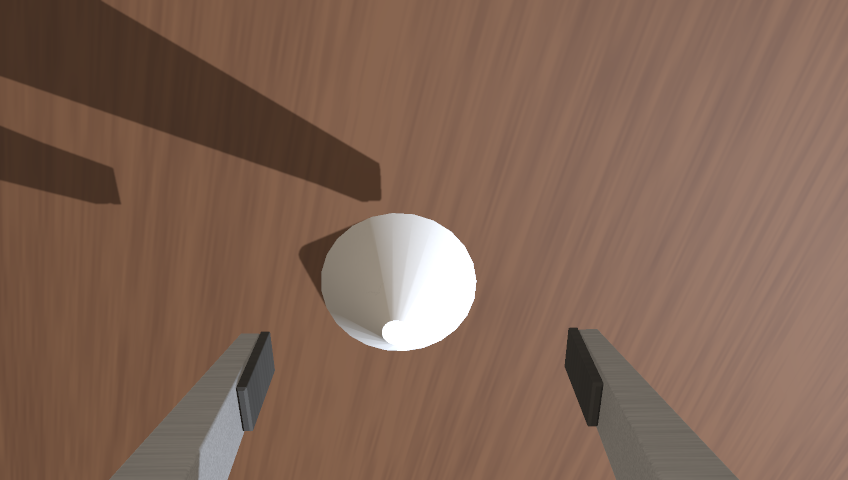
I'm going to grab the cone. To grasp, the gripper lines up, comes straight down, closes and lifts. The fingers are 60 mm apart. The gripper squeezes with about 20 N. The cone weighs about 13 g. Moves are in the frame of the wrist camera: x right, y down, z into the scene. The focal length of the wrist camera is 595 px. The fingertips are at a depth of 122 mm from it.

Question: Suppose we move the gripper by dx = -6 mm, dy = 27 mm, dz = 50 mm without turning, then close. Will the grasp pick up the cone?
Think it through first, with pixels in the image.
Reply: Open fingertips: (296, 412) and (503, 409)
Their height above the table: 12 mm
Way in: clear.
Between the pads: nothing. They close 17 mm to the side of it.
Answer: No.
